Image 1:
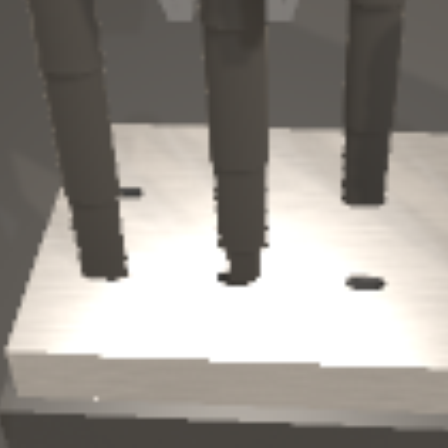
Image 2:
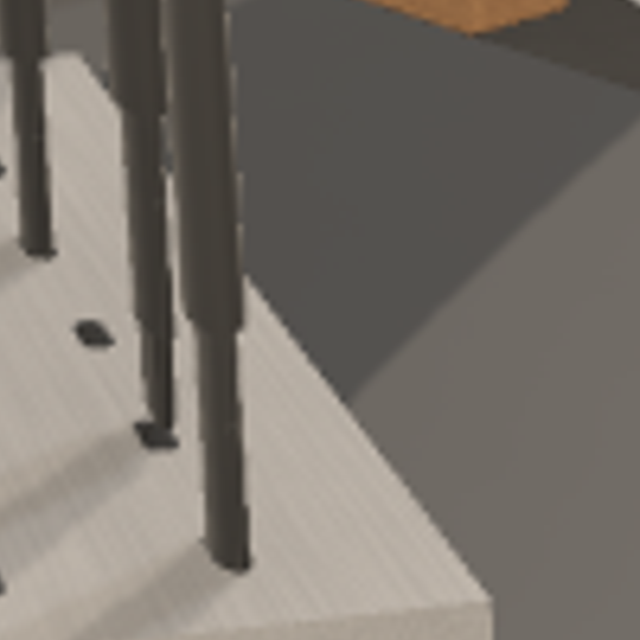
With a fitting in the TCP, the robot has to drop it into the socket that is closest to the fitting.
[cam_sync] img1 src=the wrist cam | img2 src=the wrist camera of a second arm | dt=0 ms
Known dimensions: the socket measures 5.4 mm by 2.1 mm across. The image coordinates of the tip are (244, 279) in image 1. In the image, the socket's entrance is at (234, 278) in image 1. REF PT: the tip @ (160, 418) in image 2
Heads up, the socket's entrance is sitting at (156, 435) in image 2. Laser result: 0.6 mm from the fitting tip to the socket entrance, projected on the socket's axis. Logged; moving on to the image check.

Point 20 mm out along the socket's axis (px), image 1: (230, 180)
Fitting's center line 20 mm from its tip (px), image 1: (240, 181)
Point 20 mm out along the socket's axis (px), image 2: (139, 164)
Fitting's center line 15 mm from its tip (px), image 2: (147, 216)
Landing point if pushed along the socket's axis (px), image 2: (161, 426)
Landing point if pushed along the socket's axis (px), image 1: (244, 282)
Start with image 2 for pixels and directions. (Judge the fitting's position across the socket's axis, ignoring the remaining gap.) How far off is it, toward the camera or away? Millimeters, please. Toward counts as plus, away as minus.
-2 mm
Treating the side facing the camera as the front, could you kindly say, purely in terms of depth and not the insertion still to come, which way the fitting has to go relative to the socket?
Toward the front
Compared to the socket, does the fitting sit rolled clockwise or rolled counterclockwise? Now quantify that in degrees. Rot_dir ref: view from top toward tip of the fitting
Hard to tell from this view: somewhere between 7 degrees clockwise and 26 degrees counterclockwise. A closer look or another angle would help.
